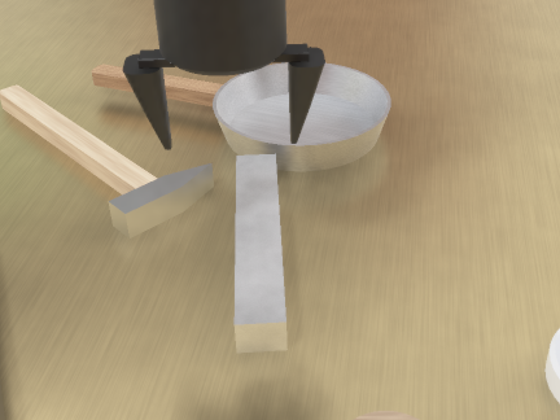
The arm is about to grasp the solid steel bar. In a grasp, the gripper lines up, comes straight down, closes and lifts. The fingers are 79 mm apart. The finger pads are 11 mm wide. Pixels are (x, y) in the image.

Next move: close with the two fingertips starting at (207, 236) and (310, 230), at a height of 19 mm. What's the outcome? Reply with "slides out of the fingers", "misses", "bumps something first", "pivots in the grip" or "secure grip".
secure grip
